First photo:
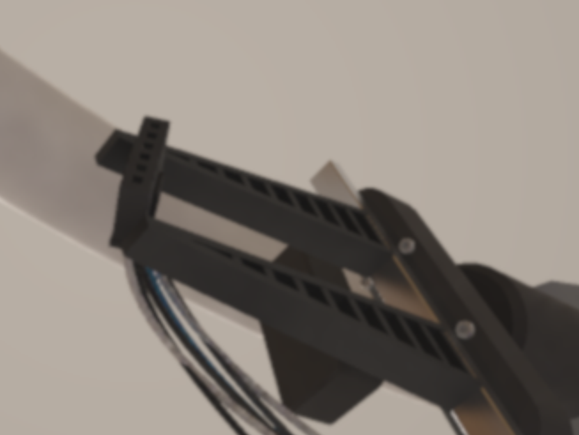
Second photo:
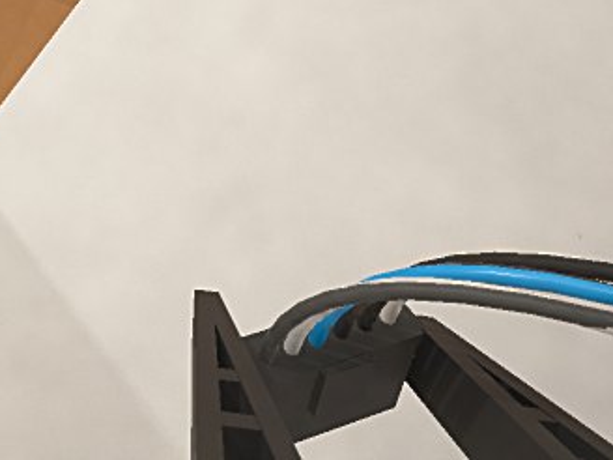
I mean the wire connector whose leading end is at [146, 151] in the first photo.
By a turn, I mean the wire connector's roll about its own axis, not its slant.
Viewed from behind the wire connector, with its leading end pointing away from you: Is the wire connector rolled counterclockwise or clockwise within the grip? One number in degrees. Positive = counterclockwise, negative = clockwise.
25

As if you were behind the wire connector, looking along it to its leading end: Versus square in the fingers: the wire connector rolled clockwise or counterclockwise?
Counterclockwise

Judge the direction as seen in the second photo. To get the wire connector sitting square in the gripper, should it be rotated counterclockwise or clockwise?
Clockwise

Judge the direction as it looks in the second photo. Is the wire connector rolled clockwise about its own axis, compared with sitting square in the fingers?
No

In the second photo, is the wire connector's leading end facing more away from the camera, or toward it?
Away

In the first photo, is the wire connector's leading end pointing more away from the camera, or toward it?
Toward
